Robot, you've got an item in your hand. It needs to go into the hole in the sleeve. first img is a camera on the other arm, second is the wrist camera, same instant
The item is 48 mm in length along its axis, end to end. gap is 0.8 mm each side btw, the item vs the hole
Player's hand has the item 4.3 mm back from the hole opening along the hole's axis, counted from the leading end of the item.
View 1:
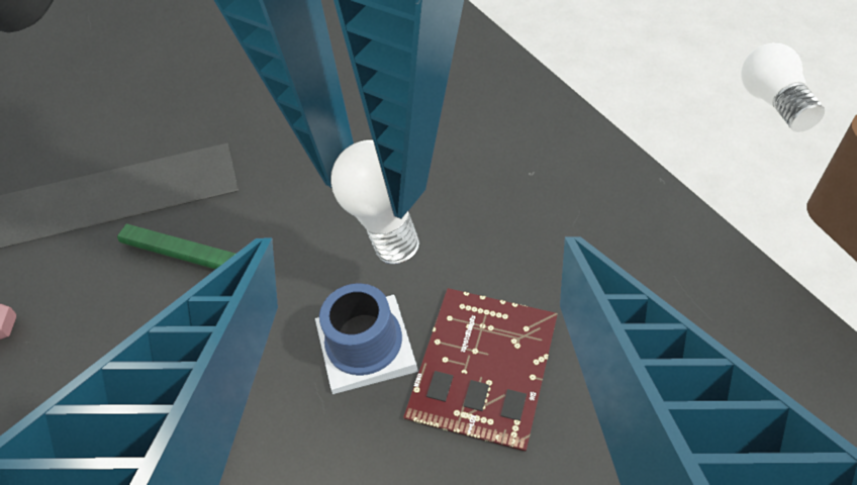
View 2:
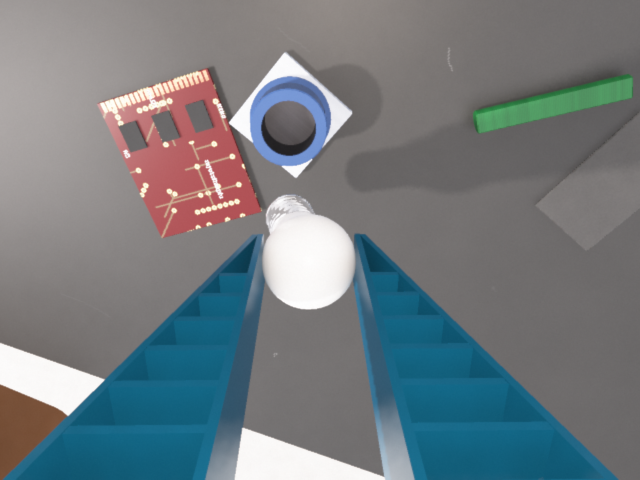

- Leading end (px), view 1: (398, 248)
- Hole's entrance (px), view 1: (354, 312)
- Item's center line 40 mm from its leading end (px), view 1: (366, 168)
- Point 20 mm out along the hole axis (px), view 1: (343, 282)
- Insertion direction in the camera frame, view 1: [0.11, 0.60, 0.80]
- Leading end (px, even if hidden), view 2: (289, 215)
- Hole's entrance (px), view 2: (288, 128)
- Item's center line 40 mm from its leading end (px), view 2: (312, 269)
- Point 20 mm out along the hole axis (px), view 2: (286, 141)
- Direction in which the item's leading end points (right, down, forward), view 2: [-0.21, -0.42, 0.88]
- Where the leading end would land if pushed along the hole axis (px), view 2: (289, 211)
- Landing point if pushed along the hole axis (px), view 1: (400, 255)
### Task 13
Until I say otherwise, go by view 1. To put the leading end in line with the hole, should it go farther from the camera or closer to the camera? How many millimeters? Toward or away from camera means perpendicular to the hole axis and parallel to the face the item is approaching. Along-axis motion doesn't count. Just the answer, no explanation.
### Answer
Closer, 19.3 mm
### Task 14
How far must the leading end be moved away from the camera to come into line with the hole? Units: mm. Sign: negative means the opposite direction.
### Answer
-19.3
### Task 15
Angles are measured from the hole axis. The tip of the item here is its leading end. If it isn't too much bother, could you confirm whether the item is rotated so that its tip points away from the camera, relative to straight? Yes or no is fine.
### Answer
No
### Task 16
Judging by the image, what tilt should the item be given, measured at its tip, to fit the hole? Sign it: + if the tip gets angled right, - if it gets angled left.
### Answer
-6°
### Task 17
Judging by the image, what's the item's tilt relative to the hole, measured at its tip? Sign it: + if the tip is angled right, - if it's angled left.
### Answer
6°
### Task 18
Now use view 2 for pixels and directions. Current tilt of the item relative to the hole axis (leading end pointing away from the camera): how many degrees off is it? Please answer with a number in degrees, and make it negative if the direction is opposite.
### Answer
-1
